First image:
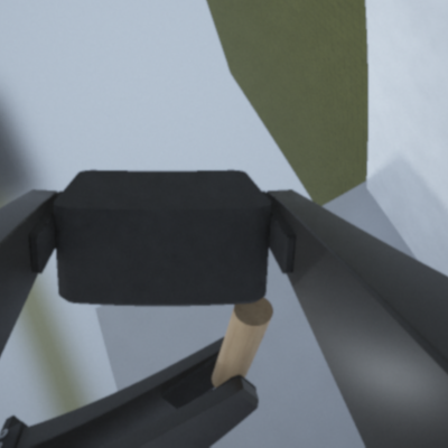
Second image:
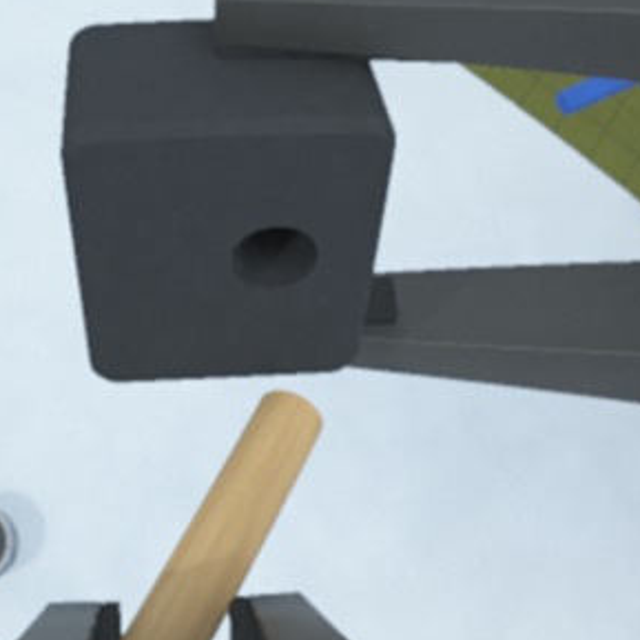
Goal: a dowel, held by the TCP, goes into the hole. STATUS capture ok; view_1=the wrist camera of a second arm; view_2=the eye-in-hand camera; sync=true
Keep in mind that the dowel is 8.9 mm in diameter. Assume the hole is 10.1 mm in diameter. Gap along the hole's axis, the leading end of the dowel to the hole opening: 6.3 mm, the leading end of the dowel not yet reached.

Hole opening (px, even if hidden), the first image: [152, 283]
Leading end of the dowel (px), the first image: [253, 309]
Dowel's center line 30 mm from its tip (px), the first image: [232, 365]
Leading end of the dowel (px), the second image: [291, 414]
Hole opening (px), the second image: [274, 258]
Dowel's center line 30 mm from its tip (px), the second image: [187, 603]
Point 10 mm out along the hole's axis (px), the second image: [285, 324]
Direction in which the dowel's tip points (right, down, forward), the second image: [0.47, -0.65, 0.60]
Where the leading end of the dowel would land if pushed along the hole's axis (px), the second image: [285, 376]
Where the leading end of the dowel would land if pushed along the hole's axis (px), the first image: [255, 285]
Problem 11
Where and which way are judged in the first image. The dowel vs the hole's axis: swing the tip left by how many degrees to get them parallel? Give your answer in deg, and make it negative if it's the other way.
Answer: 5
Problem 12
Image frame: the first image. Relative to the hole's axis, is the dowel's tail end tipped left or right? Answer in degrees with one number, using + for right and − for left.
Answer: -5
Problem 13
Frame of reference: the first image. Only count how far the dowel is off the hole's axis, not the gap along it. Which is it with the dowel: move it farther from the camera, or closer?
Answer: Move it farther from the camera, 1 mm.
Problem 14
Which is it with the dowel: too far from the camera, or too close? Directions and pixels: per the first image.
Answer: Too close to the camera, 1 mm.
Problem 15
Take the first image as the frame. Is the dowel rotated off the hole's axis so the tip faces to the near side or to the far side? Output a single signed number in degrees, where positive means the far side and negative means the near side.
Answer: -29
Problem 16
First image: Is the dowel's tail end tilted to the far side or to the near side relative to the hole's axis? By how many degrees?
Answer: Far side, 29 degrees
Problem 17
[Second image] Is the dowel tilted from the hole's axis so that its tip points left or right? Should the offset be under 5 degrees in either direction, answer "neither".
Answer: Right
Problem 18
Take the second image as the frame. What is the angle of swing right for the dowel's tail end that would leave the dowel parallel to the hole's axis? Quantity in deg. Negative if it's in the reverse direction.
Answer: 28
